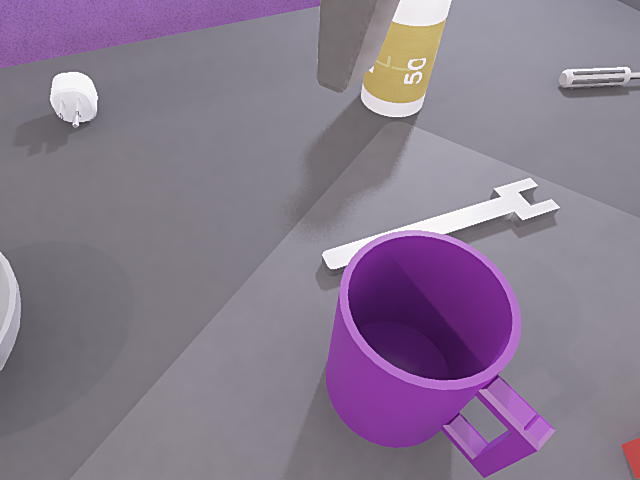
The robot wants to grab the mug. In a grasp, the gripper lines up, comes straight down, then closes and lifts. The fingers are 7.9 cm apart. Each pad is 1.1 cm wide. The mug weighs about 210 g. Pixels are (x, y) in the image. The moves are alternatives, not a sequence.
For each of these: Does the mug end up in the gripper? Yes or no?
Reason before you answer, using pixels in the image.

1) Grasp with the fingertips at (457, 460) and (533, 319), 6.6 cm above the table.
Way in: clear.
The fingers overlap it by 2.5 cm from their tips.
Width at the pads: 2.3 cm
Once gripped, the pads press on it head-on.
Weight: about 210 g
Center of mass: (412, 359), 3.4 cm horizontally from the middle of where it's gripped
The pads can hold that.
Answer: Yes

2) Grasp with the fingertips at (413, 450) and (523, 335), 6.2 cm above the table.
Way in: clear.
The fingers overlap it by 2.9 cm from their tips.
Width at the pads: 3.9 cm
Once gripped, the pads press on it head-on.
Weight: about 210 g
Center of mass: (412, 359), 2.8 cm horizontally from the middle of where it's gripped
The pads can hold that.
Answer: Yes

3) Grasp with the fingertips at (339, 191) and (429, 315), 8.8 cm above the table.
Way in: clear.
The fingers overlap it by 0.3 cm from their tips.
Width at the pads: 0.3 cm
Once gripped, the pads press on it head-on.
Weight: about 210 g
Center of mass: (412, 359), 4.2 cm horizontally from the middle of where it's gripped
The pads can hold that.
Answer: Yes

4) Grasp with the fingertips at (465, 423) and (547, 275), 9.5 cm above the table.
Way in: clear.
Between the pads: nothing. They close 0.5 cm short of it.
Answer: No

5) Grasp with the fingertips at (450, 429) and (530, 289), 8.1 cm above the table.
Way in: clear.
The fingers overlap it by 1.0 cm from their tips.
They meet a corner or a slope.
That's too steep for friction to hold.
Answer: No

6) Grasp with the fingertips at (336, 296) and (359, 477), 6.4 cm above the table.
Way in: a finger hits the mug at (351, 264).
Answer: No

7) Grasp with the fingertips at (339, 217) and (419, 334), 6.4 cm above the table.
Way in: clear.
The fingers overlap it by 2.7 cm from their tips.
Width at the pads: 0.3 cm
Once gripped, the pads press on it head-on.
Weight: about 210 g
Center of mass: (412, 359), 4.2 cm horizontally from the middle of where it's gripped
The pads can hold that.
Answer: Yes

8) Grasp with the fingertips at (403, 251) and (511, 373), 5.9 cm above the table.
Way in: clear.
The fingers overlap it by 3.1 cm from their tips.
They meet a corner or a slope.
That's too steep for friction to hold.
Answer: No
